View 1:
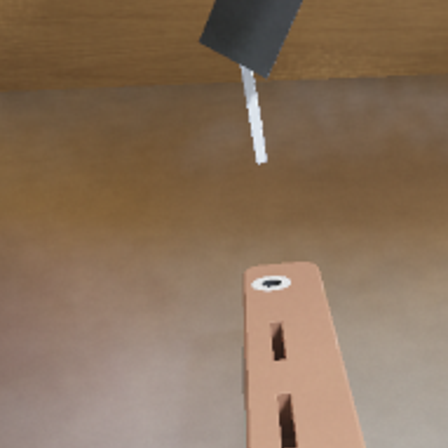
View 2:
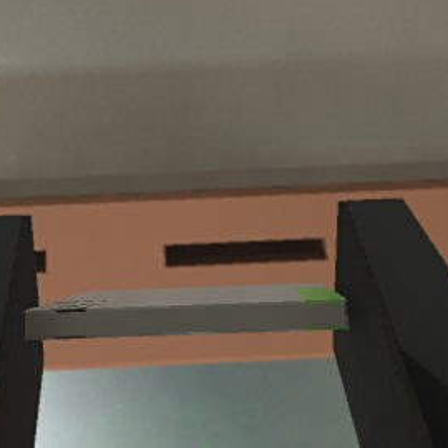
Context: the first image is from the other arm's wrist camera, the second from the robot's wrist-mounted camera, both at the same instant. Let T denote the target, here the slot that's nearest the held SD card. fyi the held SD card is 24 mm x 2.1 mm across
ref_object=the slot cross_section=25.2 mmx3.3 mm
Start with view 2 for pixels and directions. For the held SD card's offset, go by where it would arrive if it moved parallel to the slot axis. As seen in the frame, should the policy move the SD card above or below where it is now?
Above
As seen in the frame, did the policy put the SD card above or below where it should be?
Below
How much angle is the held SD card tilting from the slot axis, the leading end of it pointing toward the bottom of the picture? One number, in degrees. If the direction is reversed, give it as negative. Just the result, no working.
+4
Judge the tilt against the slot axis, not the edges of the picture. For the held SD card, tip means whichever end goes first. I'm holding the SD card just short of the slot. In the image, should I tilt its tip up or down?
Up
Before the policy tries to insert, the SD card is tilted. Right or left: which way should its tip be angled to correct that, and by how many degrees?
Left, 6 degrees
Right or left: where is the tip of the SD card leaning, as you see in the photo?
right
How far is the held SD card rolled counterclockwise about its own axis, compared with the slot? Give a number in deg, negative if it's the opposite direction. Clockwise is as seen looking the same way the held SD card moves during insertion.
0
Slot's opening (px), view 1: (277, 339)
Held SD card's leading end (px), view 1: (260, 146)
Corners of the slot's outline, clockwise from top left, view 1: (269, 322), (281, 321), (285, 359), (273, 360)
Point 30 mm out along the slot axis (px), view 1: (267, 232)
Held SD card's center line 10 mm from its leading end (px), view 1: (252, 101)
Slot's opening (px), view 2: (246, 251)
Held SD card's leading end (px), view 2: (205, 297)
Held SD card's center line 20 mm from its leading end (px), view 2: (193, 309)
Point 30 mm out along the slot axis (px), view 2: (268, 270)
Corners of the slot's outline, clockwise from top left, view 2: (165, 244), (326, 237), (327, 259), (165, 266)
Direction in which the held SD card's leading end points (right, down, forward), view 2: [0.09, 0.23, 0.97]
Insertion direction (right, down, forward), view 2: [-0.01, 0.17, 0.99]
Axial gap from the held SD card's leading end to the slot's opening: 53 mm
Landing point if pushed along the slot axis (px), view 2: (187, 256)
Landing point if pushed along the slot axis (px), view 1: (280, 354)
